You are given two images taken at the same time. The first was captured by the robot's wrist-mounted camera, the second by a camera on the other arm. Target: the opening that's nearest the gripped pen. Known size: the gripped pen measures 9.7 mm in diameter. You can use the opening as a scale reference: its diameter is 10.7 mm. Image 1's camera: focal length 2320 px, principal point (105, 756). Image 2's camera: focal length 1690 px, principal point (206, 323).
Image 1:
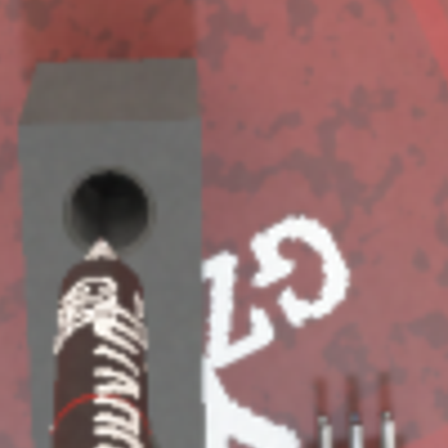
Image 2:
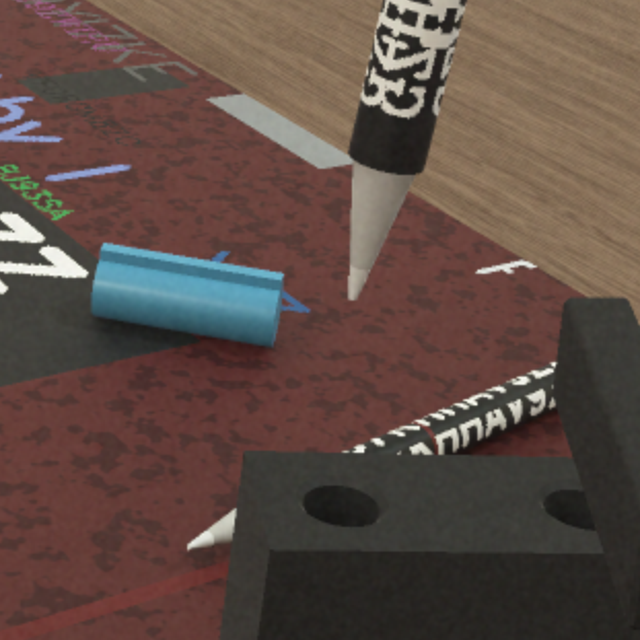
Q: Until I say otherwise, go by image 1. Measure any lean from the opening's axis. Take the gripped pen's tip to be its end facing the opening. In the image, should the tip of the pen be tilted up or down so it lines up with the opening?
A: down

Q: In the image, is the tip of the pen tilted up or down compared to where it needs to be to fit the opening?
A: up

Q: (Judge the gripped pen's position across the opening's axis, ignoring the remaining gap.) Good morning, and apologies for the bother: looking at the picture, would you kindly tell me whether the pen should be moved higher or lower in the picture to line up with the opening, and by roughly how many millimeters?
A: Lower, by 3.0 mm

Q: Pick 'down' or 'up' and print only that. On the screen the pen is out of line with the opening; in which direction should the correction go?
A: down

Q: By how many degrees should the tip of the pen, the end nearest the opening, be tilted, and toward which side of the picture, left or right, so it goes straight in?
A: 2° to the right

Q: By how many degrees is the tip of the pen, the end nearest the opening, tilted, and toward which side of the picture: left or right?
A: 2° to the left
